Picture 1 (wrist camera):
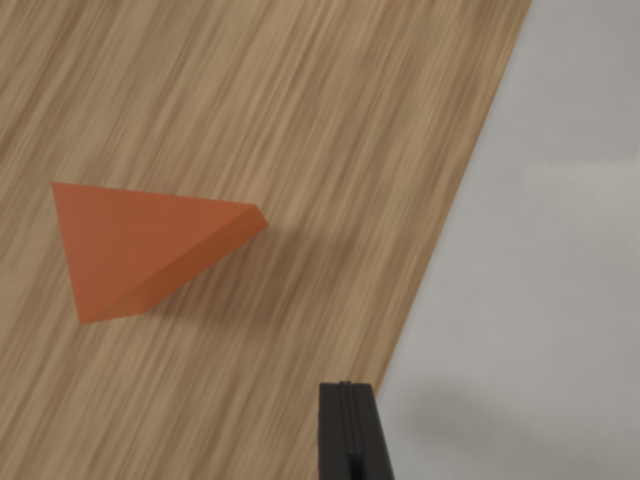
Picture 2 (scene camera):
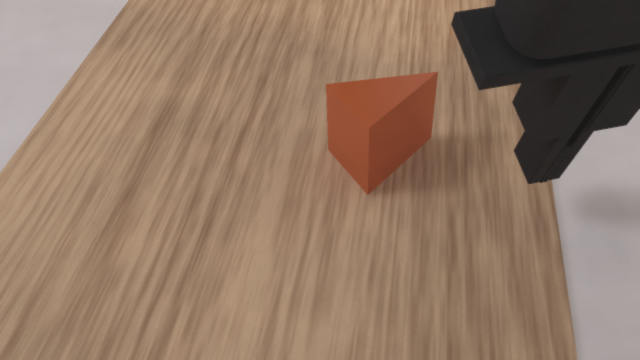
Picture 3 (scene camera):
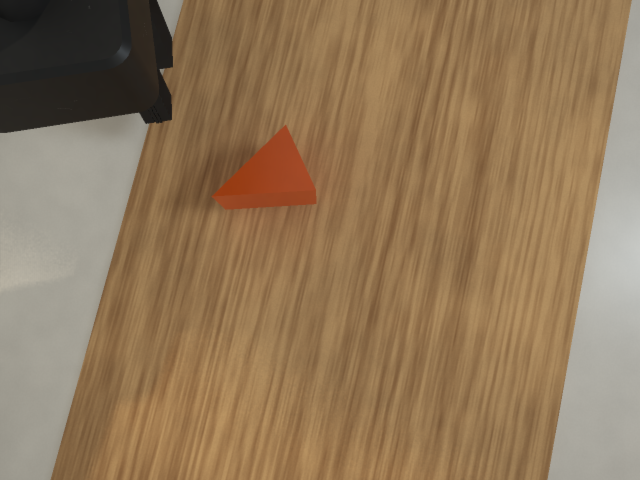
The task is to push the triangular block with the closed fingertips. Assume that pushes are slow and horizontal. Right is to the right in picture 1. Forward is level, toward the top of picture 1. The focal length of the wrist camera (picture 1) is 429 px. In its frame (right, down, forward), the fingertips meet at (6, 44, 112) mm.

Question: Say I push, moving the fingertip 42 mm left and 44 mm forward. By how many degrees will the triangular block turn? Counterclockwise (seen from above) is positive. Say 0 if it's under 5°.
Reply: 30

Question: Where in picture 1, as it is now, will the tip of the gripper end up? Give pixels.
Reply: (185, 239)
